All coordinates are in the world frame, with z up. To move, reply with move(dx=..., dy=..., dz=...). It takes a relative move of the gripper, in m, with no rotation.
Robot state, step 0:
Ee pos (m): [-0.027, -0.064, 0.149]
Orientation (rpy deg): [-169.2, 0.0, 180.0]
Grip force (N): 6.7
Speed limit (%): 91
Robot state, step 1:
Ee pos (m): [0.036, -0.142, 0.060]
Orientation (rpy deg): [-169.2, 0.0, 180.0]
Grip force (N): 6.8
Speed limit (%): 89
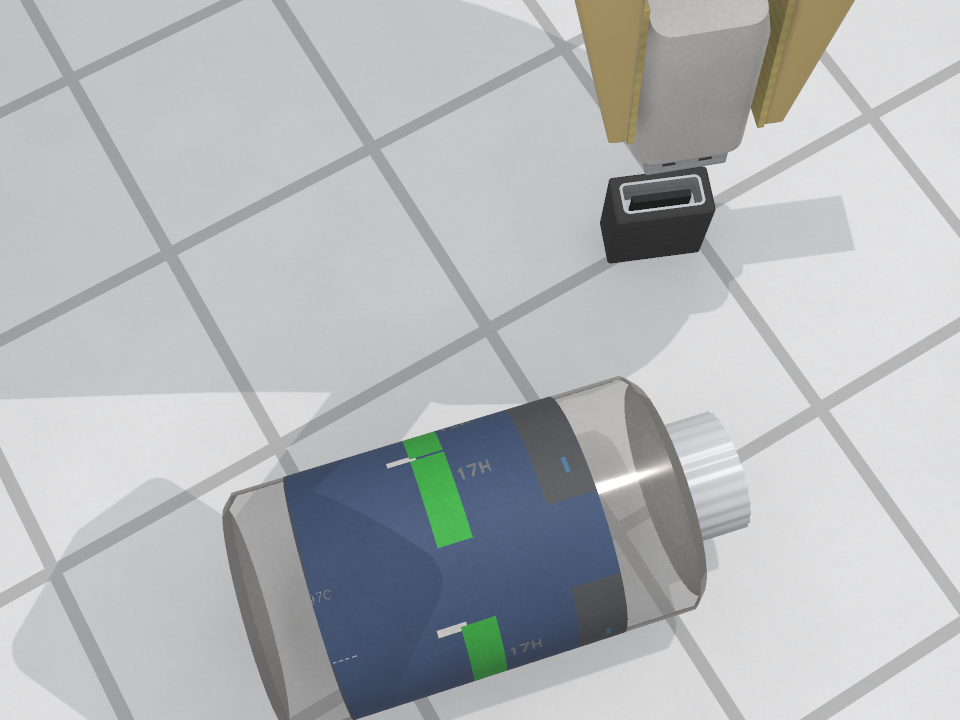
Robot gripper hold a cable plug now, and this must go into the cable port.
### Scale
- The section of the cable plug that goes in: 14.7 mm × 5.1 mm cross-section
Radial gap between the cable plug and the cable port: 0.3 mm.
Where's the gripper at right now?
[0.036, -0.142, 0.060]
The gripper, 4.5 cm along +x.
move(dx=0.045, dy=0.000, dz=0.000)
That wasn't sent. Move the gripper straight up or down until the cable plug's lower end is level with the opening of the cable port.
move(dx=0.000, dy=0.000, dz=-0.022)
